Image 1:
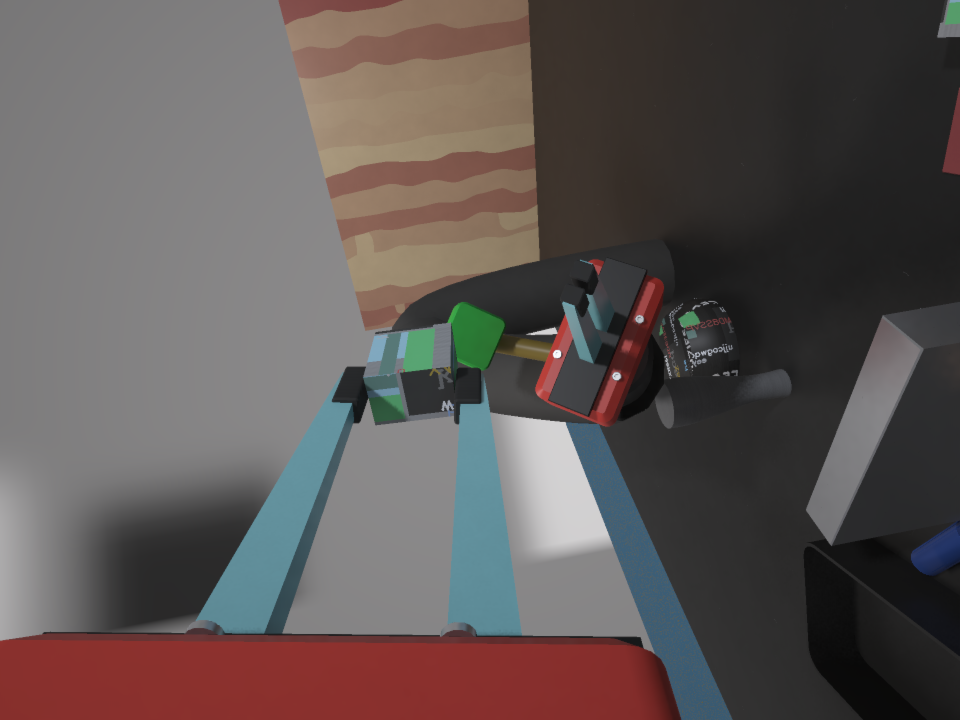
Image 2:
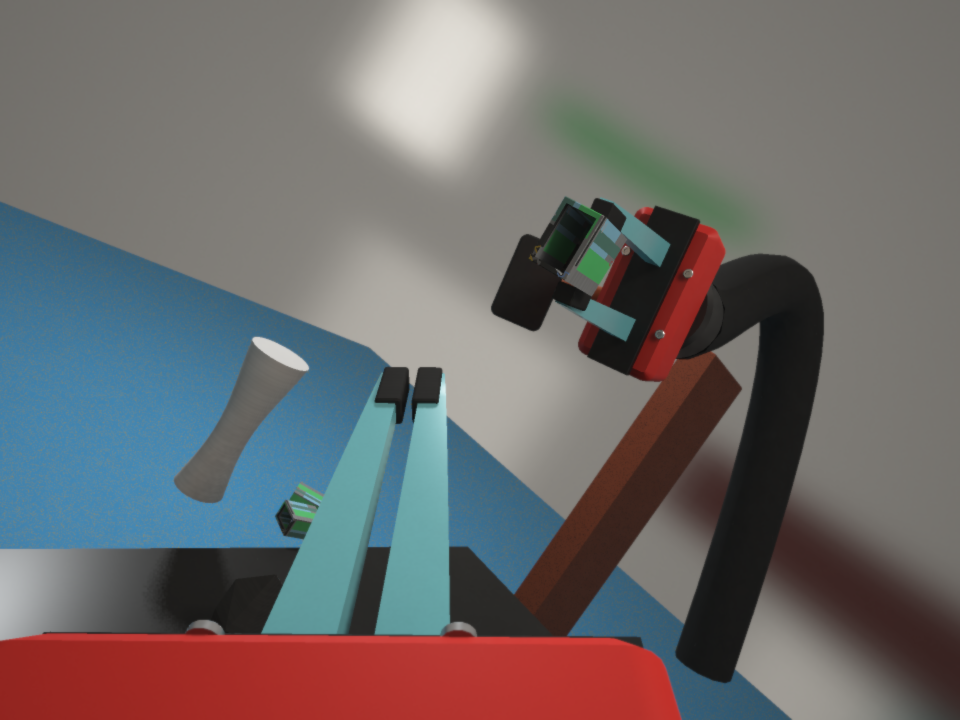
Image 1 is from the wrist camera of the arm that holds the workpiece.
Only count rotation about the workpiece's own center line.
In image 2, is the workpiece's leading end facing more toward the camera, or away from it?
Toward
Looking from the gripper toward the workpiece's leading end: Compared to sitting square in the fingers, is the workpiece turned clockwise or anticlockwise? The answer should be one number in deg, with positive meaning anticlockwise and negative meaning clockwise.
8
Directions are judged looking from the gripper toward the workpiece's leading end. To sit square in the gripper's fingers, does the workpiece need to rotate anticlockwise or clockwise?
Clockwise
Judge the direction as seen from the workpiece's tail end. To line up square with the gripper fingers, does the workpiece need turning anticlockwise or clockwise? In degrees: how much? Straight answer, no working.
Clockwise, 8°
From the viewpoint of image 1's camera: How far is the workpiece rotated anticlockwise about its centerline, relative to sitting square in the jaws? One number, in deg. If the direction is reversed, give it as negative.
8
